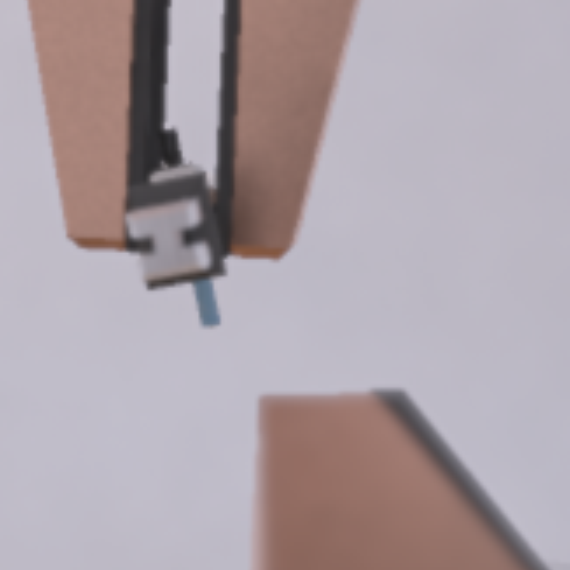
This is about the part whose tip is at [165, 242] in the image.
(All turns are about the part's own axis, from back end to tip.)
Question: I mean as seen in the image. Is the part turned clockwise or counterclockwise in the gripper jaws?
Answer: counterclockwise
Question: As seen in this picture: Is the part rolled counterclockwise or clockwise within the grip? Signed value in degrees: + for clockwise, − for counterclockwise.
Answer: -14
